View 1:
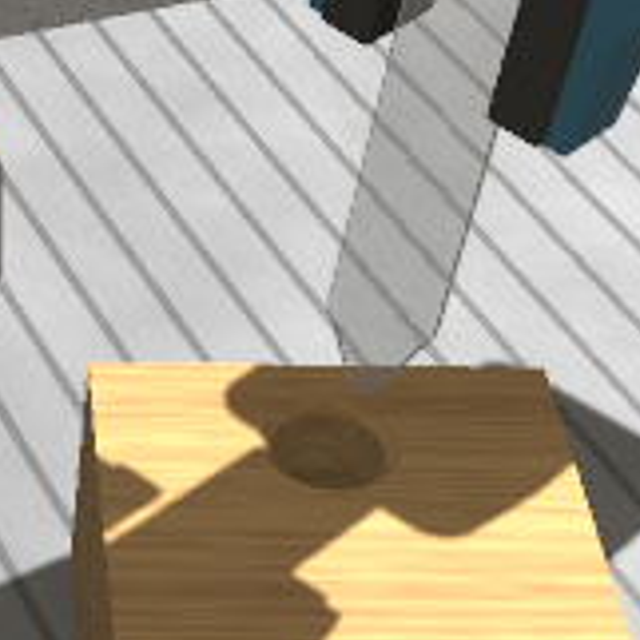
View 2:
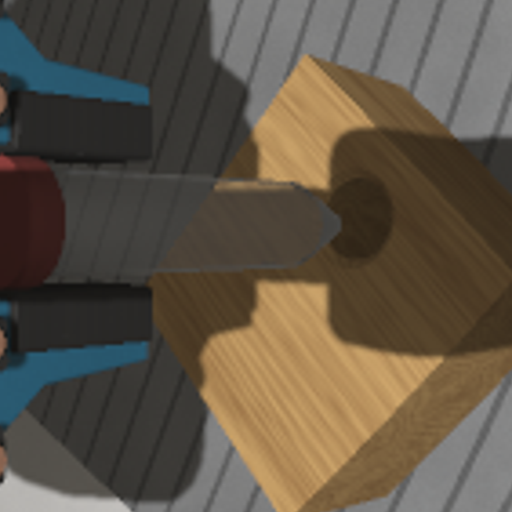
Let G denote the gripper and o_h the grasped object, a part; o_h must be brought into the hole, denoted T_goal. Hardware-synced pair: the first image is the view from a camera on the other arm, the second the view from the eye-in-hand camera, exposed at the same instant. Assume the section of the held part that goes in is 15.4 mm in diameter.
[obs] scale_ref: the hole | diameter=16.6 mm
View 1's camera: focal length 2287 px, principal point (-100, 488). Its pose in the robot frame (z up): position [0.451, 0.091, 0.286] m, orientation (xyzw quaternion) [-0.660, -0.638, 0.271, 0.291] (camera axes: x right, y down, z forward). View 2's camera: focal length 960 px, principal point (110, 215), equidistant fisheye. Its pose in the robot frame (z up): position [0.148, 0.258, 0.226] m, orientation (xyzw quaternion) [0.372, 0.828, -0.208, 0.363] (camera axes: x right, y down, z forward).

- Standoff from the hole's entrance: 10 mm
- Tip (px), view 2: (333, 224)
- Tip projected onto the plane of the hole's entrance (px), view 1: (353, 440)
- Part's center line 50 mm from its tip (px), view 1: (443, 95)
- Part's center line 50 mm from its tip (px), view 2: (138, 223)
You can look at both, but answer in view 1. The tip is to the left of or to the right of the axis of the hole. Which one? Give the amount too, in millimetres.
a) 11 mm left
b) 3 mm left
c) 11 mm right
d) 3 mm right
d
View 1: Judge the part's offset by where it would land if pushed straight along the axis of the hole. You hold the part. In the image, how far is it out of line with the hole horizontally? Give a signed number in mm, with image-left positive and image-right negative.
-3 mm
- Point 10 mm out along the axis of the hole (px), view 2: (322, 214)
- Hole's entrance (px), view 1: (329, 442)
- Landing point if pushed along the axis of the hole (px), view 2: (363, 228)
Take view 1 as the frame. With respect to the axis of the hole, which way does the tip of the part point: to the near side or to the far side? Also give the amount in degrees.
Far side, 2 degrees
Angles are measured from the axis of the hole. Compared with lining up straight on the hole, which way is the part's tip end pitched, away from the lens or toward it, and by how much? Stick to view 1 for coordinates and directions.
Away from the lens, 2°
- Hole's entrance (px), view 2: (352, 218)
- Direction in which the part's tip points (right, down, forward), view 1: [-0.05, 0.69, 0.72]
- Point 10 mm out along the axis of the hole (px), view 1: (339, 389)
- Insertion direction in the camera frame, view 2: [0.76, 0.07, 0.65]
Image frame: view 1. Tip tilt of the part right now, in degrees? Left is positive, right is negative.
+3°
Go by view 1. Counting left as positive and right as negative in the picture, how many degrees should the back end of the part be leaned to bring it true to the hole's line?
3°
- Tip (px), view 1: (363, 386)
